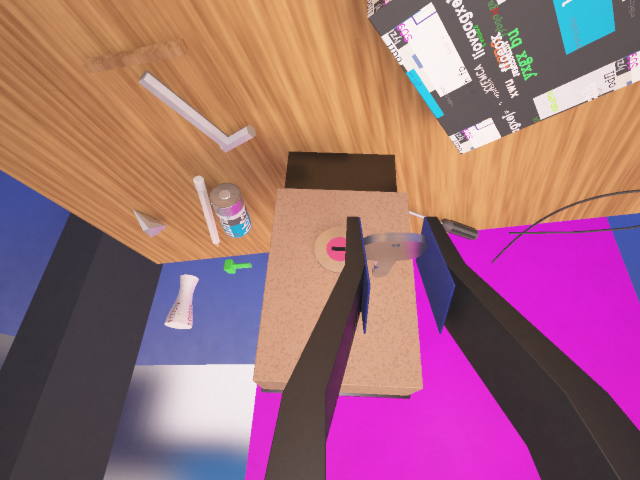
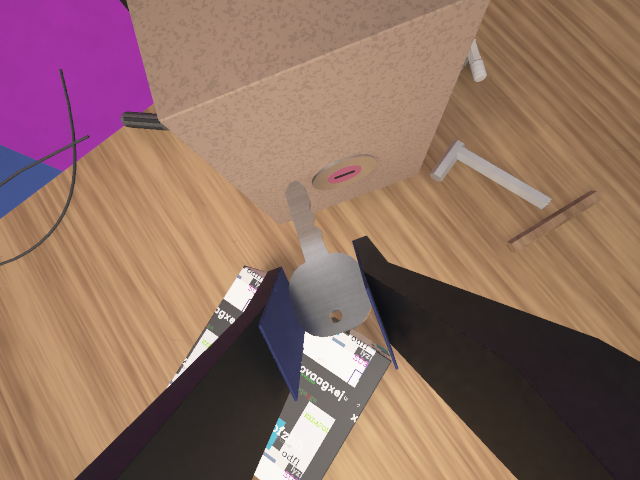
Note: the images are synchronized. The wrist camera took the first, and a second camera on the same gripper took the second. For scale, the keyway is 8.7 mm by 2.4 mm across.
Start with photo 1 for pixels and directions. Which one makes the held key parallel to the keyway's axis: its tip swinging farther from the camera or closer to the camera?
closer
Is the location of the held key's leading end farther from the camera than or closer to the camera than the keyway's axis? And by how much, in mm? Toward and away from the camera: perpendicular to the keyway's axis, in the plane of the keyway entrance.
closer, 11.4 mm
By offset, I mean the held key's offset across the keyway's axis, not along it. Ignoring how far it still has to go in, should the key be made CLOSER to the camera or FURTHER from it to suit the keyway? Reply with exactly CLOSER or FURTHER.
FURTHER
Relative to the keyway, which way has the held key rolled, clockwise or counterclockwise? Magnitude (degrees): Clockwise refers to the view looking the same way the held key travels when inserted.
counterclockwise, 2.4°
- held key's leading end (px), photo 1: [377, 275]
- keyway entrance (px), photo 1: [339, 248]
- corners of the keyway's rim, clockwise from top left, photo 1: [331, 246], [348, 247], [348, 251], [331, 250]
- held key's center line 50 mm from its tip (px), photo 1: [395, 241]
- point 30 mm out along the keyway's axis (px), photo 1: [342, 218]
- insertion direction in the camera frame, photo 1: [0.00, 0.47, 0.88]
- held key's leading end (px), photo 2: [294, 182]
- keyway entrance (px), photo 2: [344, 174]
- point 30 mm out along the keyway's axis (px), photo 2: [370, 243]
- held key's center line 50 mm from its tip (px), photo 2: [336, 315]
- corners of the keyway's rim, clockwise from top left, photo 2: [334, 177], [354, 169], [354, 171], [334, 179]
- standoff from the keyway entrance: 1.9 mm
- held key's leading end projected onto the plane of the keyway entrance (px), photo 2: [292, 178]
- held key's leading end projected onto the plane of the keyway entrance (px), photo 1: [376, 276]
